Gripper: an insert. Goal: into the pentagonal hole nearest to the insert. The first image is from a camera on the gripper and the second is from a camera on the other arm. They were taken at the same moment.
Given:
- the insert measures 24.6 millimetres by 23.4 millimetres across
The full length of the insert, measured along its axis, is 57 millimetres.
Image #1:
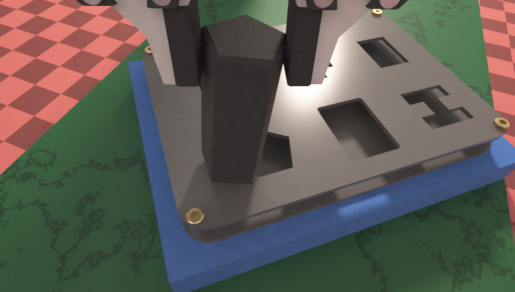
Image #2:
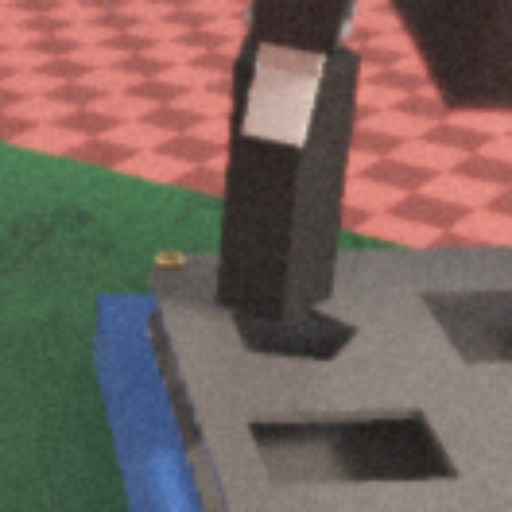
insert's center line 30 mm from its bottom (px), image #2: (281,169)
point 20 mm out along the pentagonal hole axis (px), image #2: (302,243)
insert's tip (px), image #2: (269,295)
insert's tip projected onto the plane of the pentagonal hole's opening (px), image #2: (268,300)
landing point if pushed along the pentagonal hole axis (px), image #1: (231,164)
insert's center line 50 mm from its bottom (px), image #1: (244,57)
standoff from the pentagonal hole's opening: 1.2 mm
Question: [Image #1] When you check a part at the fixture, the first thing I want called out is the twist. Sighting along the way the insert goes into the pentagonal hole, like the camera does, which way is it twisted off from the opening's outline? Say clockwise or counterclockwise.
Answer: clockwise
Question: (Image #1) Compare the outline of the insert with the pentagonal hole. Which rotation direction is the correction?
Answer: Counterclockwise
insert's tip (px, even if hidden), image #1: (231,162)
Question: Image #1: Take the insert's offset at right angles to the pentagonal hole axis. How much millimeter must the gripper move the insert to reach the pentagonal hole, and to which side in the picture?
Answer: 13.2 mm to the right
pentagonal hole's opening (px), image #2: (293,331)
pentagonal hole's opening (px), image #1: (264,151)
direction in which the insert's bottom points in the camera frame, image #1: [-0.13, 0.63, 0.76]
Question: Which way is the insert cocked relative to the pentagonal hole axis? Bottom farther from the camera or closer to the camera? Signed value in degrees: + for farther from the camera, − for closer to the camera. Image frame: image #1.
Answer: -1
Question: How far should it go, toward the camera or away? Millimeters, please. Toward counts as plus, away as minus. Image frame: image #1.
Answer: -7.0 mm
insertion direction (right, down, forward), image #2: [0.03, 0.87, 0.50]
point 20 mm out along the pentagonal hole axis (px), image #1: (267,118)
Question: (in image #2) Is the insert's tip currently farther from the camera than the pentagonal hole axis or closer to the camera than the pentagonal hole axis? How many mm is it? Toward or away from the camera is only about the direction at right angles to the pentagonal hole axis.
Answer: farther, 13.8 mm
